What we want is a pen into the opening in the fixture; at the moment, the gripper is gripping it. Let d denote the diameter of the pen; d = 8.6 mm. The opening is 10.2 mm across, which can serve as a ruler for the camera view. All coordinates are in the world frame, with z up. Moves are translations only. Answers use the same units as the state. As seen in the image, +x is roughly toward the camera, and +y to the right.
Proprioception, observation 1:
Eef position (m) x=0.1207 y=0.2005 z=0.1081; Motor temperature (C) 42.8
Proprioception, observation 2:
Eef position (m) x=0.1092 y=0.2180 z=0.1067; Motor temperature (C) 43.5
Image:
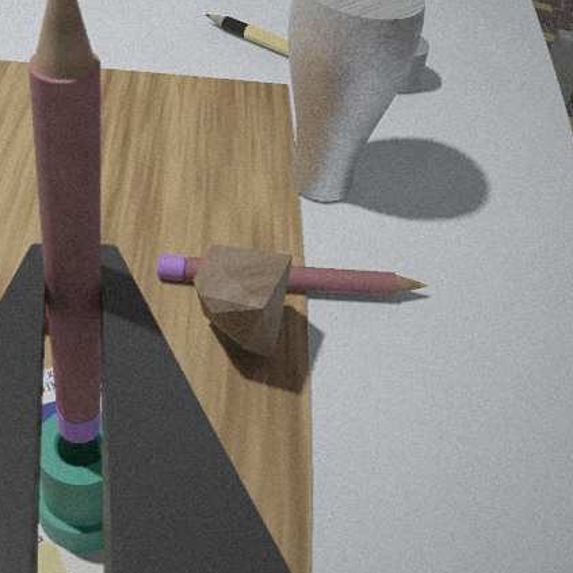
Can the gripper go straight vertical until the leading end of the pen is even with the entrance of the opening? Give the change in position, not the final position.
x=0.0000 y=0.0000 z=-0.0080
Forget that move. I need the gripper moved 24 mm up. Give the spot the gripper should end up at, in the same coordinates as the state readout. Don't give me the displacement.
x=0.1092 y=0.2180 z=0.1307
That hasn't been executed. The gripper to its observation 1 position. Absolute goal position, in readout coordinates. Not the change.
x=0.1207 y=0.2005 z=0.1081
